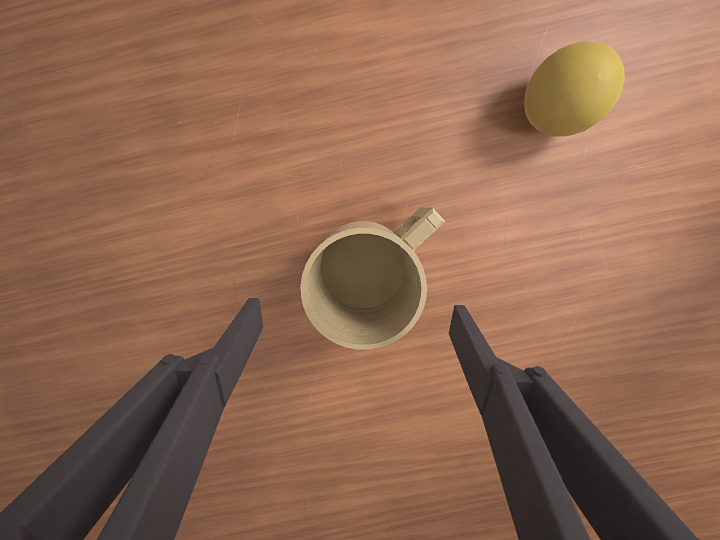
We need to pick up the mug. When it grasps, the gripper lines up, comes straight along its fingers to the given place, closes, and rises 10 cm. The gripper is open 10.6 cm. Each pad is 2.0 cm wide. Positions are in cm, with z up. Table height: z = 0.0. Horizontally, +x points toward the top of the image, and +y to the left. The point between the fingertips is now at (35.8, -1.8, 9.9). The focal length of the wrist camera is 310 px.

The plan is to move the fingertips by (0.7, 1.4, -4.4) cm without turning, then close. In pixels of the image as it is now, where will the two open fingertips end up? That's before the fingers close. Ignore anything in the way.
(260, 282) and (412, 287)

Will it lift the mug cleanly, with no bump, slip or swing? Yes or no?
No

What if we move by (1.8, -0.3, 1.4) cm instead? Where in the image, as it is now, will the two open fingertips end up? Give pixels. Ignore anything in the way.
(255, 288) and (466, 295)

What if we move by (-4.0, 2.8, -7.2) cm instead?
(257, 330) and (388, 334)

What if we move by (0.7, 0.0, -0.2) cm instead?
(261, 300) and (451, 306)

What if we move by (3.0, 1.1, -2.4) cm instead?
(252, 253) and (425, 259)

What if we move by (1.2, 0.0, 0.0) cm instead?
(260, 293) and (452, 300)

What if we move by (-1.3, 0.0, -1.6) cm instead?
(271, 324) and (442, 330)
